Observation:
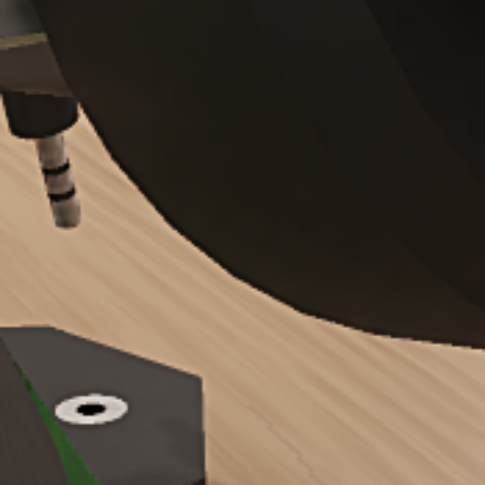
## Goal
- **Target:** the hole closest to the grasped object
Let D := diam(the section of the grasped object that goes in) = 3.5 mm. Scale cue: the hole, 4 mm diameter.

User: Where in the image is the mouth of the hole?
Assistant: (91, 409)

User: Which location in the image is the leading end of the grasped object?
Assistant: (69, 224)

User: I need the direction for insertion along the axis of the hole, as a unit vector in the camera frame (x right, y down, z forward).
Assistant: [0.05, 0.88, 0.47]

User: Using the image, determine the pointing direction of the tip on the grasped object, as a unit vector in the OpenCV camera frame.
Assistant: [0.20, 0.75, 0.63]

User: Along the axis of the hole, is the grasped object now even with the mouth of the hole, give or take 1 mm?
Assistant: No

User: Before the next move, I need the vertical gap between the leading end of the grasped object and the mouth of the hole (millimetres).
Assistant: 23

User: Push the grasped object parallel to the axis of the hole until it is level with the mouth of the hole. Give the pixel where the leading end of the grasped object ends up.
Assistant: (80, 400)

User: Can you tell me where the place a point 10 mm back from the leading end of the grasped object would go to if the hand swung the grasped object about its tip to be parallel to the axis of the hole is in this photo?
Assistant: (64, 143)

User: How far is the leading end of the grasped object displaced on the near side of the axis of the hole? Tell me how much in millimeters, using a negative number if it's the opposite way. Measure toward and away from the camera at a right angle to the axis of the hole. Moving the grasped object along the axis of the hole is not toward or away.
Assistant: -3

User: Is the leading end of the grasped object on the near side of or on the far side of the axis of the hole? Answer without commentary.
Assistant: Far side

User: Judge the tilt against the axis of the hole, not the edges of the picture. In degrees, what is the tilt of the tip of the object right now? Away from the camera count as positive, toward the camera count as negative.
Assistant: +12.1°

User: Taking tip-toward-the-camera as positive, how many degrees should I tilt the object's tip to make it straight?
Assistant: 12.1 degrees

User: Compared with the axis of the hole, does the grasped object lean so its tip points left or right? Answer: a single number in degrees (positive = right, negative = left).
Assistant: +9.0

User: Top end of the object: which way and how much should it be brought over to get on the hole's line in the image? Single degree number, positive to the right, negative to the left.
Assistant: 9.0°

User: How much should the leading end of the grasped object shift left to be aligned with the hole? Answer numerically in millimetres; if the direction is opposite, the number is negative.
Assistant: -1

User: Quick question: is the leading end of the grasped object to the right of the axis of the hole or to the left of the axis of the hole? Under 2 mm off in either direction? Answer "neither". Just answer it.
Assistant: neither
